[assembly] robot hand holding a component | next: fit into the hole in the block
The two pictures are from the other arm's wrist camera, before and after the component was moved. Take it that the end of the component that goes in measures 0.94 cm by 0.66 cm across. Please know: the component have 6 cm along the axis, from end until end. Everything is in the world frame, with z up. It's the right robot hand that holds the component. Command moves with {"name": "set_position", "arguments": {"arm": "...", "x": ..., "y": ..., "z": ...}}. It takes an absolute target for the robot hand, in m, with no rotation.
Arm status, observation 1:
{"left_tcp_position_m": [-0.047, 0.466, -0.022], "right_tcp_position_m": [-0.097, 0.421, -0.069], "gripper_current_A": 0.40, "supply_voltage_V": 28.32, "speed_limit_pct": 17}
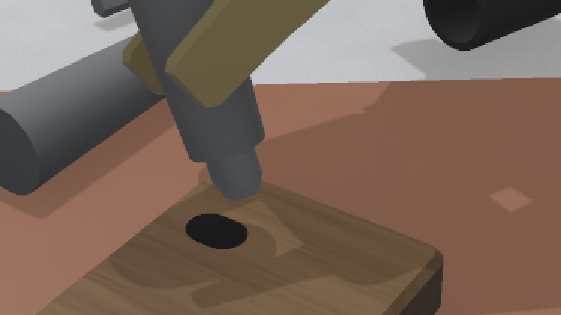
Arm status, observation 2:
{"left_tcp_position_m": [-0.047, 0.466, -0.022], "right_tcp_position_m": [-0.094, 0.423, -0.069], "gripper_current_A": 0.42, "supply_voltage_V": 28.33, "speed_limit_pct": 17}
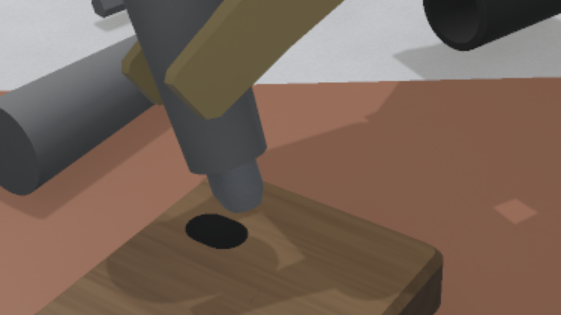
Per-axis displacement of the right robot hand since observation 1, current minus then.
[0.003, 0.002, 0.000]
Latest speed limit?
17%
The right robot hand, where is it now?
[-0.094, 0.423, -0.069]
